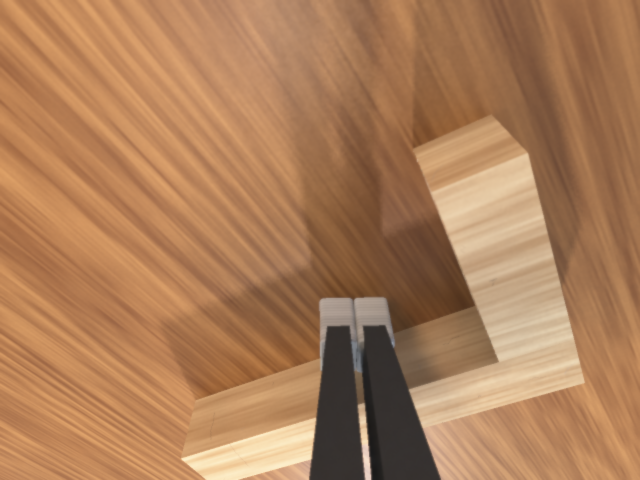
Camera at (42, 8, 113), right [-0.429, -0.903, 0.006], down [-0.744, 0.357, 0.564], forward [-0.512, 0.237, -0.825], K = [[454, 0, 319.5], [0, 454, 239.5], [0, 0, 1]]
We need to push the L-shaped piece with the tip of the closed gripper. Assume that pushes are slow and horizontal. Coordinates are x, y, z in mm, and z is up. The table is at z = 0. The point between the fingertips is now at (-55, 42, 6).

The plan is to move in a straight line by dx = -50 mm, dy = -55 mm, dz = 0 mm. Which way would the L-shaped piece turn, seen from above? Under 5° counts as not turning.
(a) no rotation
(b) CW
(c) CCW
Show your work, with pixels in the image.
The push goes from (352, 313) to (554, 358).
In the image, it goes mostly right.
The center of mass is at (399, 353). Projected to the push's height, it's at (396, 339).
The push's line passes above the center of mass.
Pushing right, above the center of mass, turns it clockwise.
Answer: b

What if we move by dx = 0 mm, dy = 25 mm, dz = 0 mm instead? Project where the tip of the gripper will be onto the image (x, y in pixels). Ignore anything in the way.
(284, 337)

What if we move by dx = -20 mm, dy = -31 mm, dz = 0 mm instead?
(463, 324)

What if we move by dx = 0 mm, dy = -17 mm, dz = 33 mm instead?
(422, 384)

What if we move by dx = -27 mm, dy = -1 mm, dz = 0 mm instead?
(384, 363)
